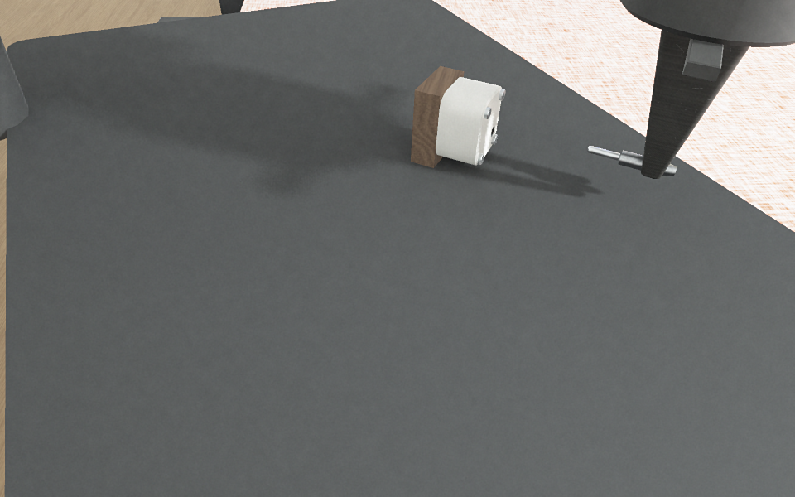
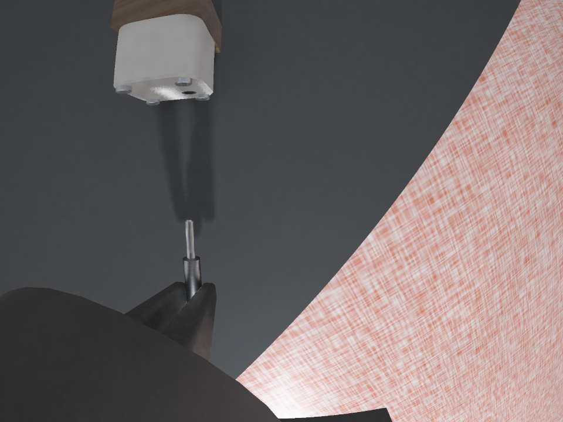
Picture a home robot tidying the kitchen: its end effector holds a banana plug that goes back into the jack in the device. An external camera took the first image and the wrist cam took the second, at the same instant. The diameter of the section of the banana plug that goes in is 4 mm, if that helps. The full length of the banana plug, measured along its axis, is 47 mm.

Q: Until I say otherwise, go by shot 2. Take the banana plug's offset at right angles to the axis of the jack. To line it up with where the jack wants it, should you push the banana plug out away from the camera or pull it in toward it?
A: Push out
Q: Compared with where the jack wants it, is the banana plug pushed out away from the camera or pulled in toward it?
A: Pulled in
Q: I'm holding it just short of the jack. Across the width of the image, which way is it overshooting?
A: To the left.
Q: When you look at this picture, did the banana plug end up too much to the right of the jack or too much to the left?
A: left
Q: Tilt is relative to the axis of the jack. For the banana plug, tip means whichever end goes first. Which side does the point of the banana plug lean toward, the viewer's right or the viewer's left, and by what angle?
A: The viewer's right, 1.5°
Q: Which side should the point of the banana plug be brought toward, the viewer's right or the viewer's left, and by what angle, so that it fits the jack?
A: The viewer's left, 1.5°
